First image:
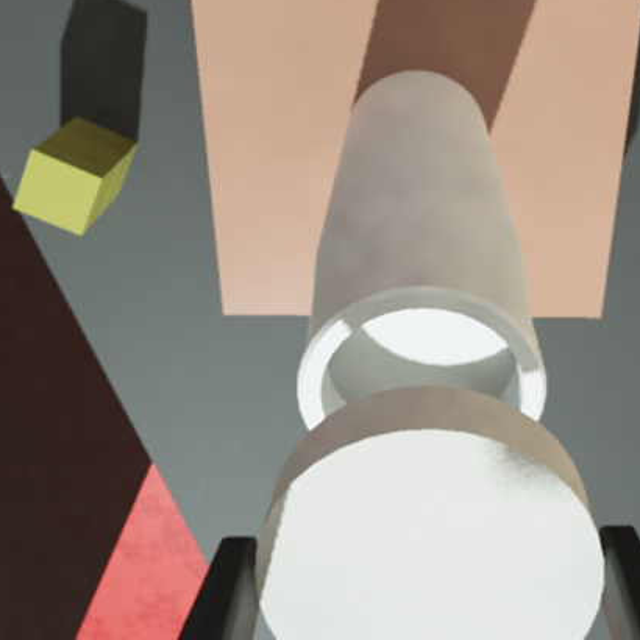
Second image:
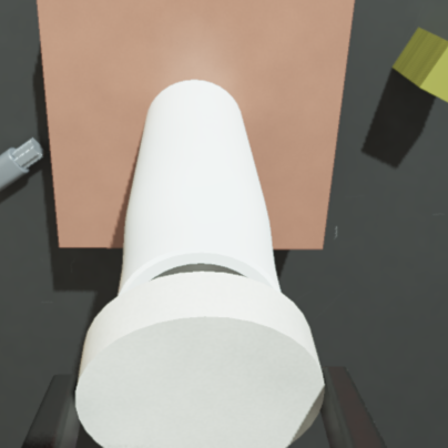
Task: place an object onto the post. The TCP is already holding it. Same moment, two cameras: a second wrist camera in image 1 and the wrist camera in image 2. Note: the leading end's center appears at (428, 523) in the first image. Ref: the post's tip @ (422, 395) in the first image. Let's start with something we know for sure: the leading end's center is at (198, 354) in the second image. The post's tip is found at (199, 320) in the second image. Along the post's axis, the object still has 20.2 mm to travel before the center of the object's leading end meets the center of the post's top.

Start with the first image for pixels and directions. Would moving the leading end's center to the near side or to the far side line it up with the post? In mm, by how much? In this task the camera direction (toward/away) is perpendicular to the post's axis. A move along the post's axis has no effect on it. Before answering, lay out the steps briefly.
The first image: leading end at (428, 523), post at (422, 395)
The second image: leading end at (198, 354), post at (199, 320)
Let g be the gap along the axis, d the offset away from the first image's camera, and s the offset to the right in the first image
s ≈ 0.6 mm
In the first image it looks 19.9 mm out along the axis: 0.64 g + 0.77 d = 19.9
In the second image it looks 7.2 mm out along the axis: 0.68 g - 0.73 d = 7.2
Solving: g = 20.3 mm, d = 9.0 mm
Answer: 9.0 mm to the near side
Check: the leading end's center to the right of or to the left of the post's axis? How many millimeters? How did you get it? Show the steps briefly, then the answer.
Leading end at (428, 523), post at (422, 395)
Gap along the axis ≈ 20.2 mm
Pushed straight on, it lands at (426, 434)
Its miss has a component of 3.1 px right
Scale that way ≈ 5.37 px/mm
Offset = 3.1 / 5.37 = 0.6 mm
Answer: 0.6 mm right
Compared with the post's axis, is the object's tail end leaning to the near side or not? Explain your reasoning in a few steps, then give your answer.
Leading end at (428, 523)
10 mm back along its center line: (428, 573)
If it were straight, that would be at (430, 579)
The difference has a component of 5.7 px to the near side
At about 4.72 px/mm, that's 5.7 / 4.72 = 1.2 mm
Its tail end leans asin(1.2 / 10) = 7° that way, so its leading end points to the far side
Answer: Yes
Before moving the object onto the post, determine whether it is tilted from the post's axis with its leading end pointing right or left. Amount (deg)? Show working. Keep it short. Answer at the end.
Leading end at (428, 523)
10 mm back along its center line: (428, 573)
If it were straight, that would be at (430, 579)
The difference has a component of 1.4 px left
At about 6.68 px/mm, that's 1.4 / 6.68 = 0.2 mm
Its tail end leans asin(0.2 / 10) = 1° that way, so its leading end points right
Answer: 1° right
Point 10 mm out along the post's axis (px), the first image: (423, 435)
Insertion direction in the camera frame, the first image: [-0.01, -0.39, 0.92]
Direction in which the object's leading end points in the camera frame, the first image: [0.01, -0.27, 0.96]
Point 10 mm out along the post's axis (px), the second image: (200, 349)
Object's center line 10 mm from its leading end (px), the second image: (200, 396)
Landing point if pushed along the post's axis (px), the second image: (197, 293)
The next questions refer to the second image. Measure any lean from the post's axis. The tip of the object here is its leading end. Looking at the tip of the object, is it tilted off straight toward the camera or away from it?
Toward
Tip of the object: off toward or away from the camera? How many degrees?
Toward, 7°
